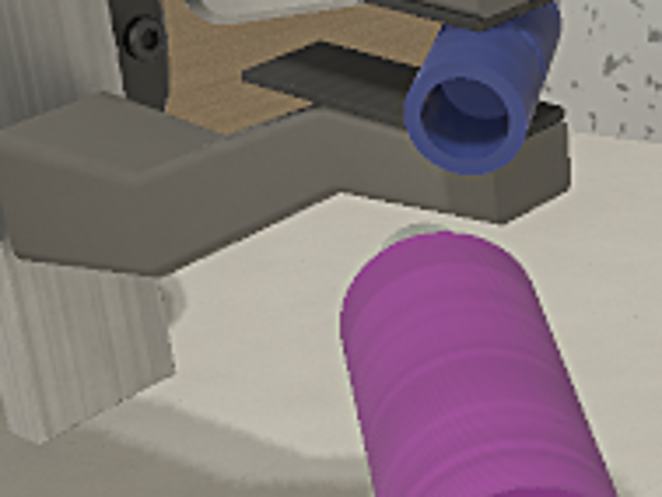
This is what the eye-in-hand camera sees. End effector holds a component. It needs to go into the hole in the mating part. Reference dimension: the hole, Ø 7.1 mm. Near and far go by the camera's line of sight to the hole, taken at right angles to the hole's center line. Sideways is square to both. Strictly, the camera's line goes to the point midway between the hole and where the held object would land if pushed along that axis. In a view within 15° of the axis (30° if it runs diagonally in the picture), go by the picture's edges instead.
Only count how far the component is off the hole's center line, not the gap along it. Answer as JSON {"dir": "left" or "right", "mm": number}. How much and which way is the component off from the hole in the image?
{"dir": "right", "mm": 1}

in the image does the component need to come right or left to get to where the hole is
left

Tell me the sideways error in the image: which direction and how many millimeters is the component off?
Right, 1 mm

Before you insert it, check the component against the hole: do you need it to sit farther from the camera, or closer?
Farther

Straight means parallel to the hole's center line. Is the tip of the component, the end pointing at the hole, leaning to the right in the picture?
No
